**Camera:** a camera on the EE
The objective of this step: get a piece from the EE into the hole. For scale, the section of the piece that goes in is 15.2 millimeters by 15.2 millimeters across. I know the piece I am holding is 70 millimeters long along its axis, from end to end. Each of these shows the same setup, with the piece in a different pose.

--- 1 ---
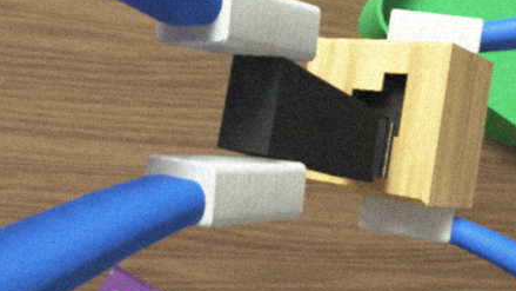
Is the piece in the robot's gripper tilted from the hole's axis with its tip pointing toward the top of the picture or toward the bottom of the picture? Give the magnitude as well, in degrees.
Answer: Down, 5°
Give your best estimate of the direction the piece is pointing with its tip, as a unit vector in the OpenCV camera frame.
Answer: [0.41, 0.14, 0.90]

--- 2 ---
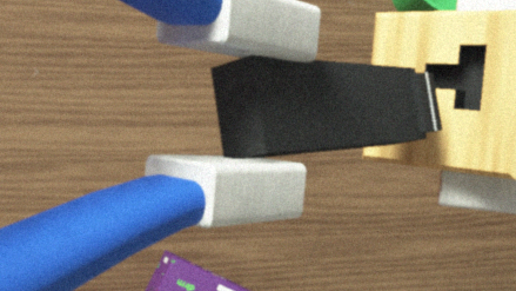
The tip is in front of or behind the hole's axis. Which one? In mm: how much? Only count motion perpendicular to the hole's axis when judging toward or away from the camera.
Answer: Behind, 5.0 mm
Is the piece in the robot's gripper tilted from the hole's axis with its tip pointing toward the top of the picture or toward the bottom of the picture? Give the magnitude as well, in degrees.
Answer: Up, 4°
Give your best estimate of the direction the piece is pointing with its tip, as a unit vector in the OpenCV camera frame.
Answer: [0.62, -0.04, 0.78]
